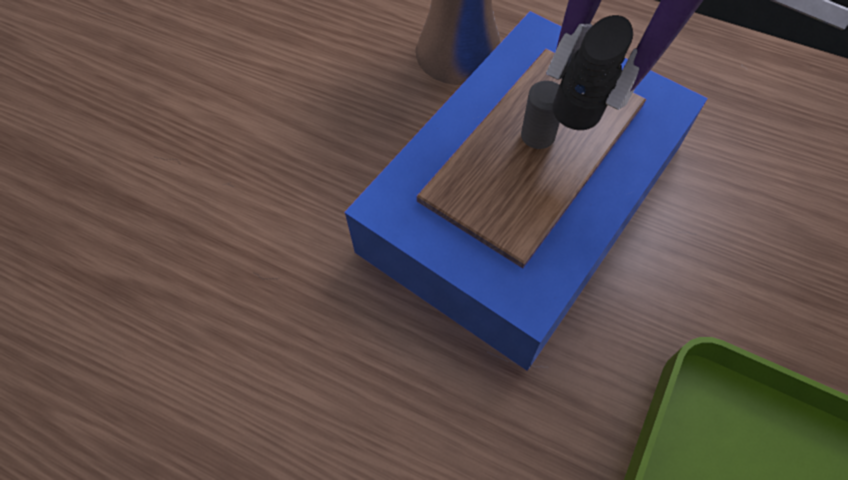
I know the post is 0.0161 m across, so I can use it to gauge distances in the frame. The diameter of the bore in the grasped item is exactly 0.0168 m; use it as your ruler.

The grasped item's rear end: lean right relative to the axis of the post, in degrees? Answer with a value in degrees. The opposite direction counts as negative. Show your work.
Lower end at [577, 109]
30 mm back along its center line: [598, 61]
If it were straight, that would be at [593, 57]
The difference has a component of 6.1 px right
At about 2.76 px/mm, that's 6.1 / 2.76 = 2.2 mm
Its rear end leans asin(2.2 / 30) = 4° that way, so its lower end points left
=> 4
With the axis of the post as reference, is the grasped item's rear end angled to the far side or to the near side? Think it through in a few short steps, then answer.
If it were straight, the grasped item would be seen about 41° from end-on
It's seen about 39° from end-on
Its rear end leans 41 - 39 = 2° to the near side, so its lower end points to the far side
=> near side
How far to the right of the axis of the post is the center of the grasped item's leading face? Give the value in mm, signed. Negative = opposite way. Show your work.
Lower end at [577, 109], post at [548, 91]
Gap along the axis ≈ 1.0 mm
Pushed straight on, it lands at [576, 111]
Its miss has a component of 32.3 px right
Scale that way ≈ 2.43 px/mm
Offset = 32.3 / 2.43 = 13.3 mm
=> 13.3
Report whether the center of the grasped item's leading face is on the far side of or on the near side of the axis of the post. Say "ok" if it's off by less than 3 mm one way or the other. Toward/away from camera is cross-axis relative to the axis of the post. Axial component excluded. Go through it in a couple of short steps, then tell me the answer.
Lower end at [577, 109], post at [548, 91]
Gap along the axis ≈ 1.0 mm
Pushed straight on, it lands at [576, 111]
Its miss has a component of 13.0 px to the near side
Scale that way ≈ 1.86 px/mm
Offset = 13.0 / 1.86 = 7.0 mm
=> near side
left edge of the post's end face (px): [534, 88]
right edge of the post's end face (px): [562, 95]
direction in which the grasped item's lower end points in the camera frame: [-0.04, 0.41, 0.91]
